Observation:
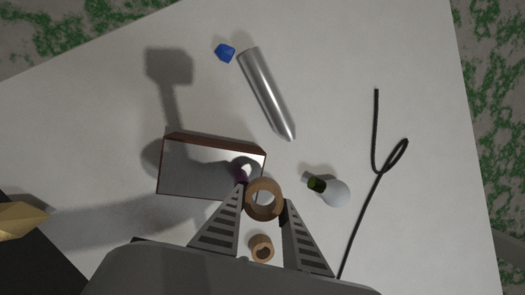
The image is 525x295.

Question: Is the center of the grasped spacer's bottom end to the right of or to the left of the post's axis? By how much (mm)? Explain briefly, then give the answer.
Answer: Leading end at (263, 194), post at (242, 188)
Gap along the axis ≈ 6.1 mm
Pushed straight on, it lands at (262, 191)
Its miss has a component of 17.9 px to the right
Scale that way ≈ 1.21 px/mm
Offset = 17.9 / 1.21 = 14.8 mm
Answer: right, 14.8 mm

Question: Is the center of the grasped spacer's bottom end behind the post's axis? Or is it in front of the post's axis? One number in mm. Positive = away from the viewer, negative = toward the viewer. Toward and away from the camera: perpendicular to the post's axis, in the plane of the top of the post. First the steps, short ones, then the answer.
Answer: Leading end at (263, 194), post at (242, 188)
Gap along the axis ≈ 6.1 mm
Pushed straight on, it lands at (262, 191)
Its miss has a component of 8.5 px away from the viewer
Scale that way ≈ 1.11 px/mm
Offset = 8.5 / 1.11 = 7.7 mm
Answer: 7.7

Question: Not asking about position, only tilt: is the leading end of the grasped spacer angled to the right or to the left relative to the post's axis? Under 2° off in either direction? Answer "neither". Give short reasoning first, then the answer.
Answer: Leading end at (263, 194)
10 mm back along its center line: (263, 199)
If it were straight, that would be at (265, 199)
The difference has a component of 2.2 px to the left
At about 1.32 px/mm, that's 2.2 / 1.32 = 1.7 mm
Its tail end leans asin(1.7 / 10) = 10° that way, so its leading end points to the right
Answer: right
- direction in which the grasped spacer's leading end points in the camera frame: [0.02, -0.12, 0.99]
